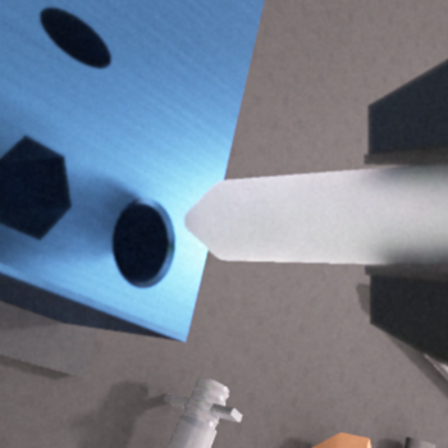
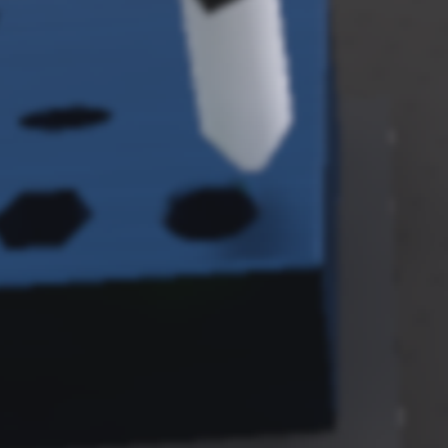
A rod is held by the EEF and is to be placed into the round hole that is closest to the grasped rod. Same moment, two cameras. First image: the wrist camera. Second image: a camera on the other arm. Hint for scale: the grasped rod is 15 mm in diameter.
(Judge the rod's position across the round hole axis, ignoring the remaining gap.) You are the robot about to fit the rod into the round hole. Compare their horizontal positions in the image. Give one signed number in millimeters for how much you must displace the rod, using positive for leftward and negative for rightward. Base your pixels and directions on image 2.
+8 mm

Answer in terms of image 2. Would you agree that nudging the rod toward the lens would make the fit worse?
No

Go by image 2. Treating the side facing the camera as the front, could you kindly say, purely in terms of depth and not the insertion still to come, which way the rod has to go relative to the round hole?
Toward the front

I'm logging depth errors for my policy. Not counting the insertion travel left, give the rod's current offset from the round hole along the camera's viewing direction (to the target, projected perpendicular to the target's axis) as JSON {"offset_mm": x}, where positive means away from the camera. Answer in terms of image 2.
{"offset_mm": 6}
